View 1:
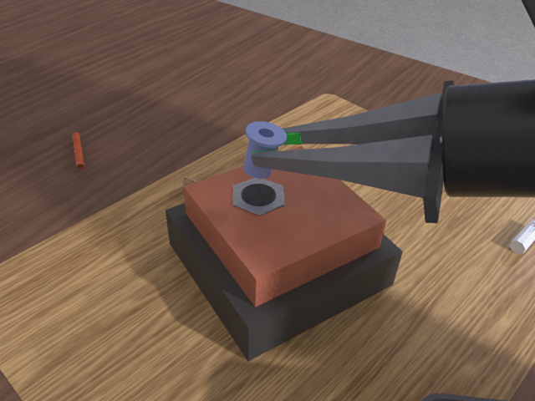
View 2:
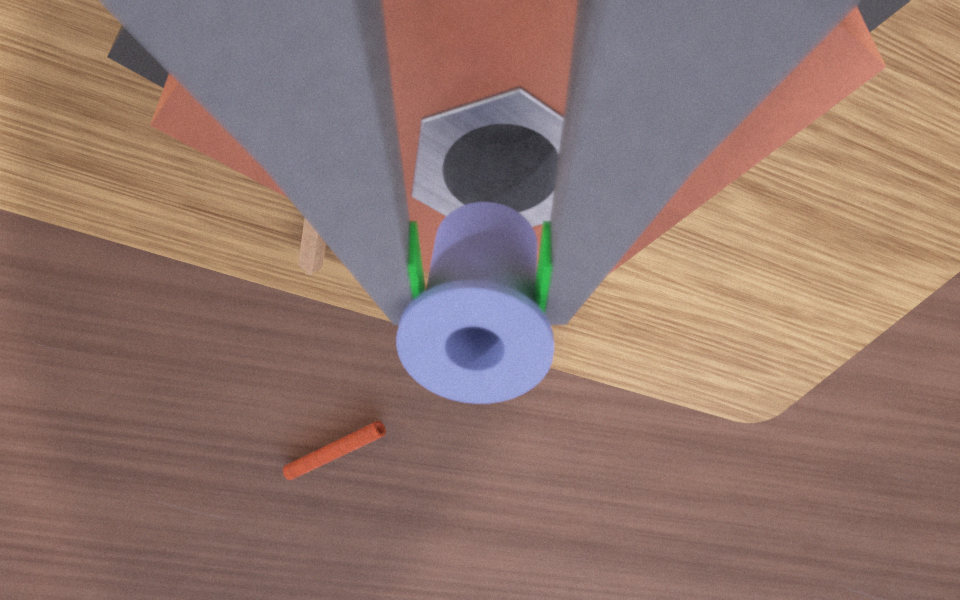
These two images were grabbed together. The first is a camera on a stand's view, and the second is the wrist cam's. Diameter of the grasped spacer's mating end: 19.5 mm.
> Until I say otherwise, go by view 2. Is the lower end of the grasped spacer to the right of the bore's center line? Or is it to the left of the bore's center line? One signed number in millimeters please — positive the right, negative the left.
-3.3

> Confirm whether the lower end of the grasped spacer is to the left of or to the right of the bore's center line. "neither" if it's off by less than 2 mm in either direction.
Left

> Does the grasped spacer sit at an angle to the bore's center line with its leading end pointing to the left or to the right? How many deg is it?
Right, 3.9 degrees

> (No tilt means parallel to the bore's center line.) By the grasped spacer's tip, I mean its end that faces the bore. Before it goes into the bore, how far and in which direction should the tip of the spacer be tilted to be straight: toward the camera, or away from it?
8.8° toward the camera

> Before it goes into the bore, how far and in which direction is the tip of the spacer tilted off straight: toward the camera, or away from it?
8.8° away from the camera

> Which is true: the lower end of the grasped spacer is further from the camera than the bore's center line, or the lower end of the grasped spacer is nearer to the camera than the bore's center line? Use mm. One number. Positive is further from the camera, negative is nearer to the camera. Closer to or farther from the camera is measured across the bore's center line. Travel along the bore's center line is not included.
2.2

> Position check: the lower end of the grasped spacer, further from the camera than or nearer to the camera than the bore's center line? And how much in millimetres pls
Further, 2.2 mm
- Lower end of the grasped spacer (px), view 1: (257, 169)
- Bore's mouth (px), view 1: (258, 194)
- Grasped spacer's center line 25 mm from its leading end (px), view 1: (265, 138)
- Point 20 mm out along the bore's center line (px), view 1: (259, 171)
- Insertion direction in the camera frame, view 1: [-0.04, 0.76, 0.65]
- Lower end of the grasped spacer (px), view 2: (486, 244)
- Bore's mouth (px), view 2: (502, 171)
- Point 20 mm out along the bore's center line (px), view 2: (503, 241)
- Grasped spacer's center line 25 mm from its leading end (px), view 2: (476, 332)
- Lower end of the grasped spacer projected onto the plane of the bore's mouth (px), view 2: (485, 179)
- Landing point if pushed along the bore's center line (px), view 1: (257, 191)

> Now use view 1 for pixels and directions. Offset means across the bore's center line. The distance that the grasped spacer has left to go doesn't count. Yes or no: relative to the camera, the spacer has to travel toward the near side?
Yes

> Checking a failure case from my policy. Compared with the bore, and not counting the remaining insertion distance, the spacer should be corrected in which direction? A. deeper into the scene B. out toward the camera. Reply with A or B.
B
